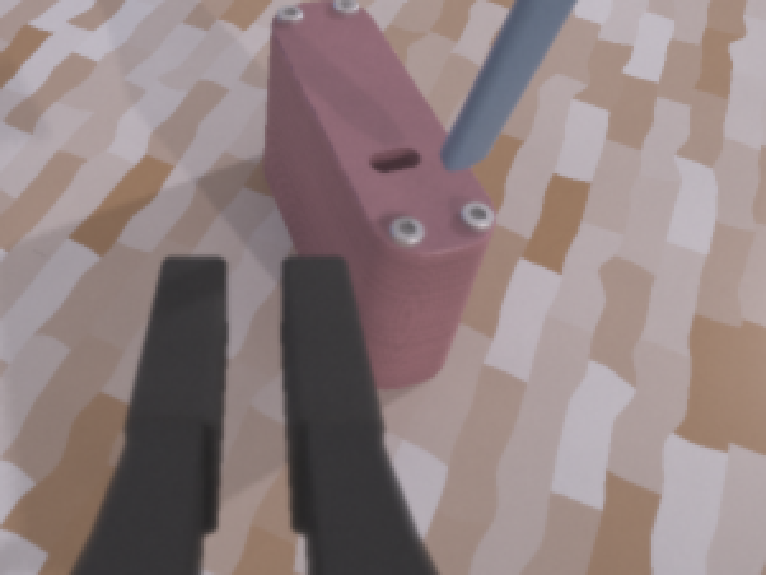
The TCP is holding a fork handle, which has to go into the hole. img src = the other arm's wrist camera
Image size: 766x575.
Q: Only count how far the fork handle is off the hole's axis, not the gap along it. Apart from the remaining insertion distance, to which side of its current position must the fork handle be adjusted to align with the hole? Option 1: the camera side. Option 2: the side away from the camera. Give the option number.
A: 2

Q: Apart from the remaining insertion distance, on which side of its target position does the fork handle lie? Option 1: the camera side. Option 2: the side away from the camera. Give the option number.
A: 1

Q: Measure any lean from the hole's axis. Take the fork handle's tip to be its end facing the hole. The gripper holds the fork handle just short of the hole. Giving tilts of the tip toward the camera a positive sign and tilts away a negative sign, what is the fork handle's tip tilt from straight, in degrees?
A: -9.3°

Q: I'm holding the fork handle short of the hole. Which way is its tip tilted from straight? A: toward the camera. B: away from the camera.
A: B

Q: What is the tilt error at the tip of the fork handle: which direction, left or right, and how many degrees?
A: Left, 6.8°

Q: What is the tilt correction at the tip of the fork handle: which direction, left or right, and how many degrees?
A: Right, 6.8°
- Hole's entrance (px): (395, 159)
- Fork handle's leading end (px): (457, 164)
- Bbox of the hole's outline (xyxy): [368, 147, 421, 172]
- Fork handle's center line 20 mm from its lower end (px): (492, 99)
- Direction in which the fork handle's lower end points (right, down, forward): [-0.10, 0.54, 0.84]
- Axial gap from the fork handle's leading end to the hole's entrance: 8 mm
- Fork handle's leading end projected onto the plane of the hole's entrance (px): (449, 193)
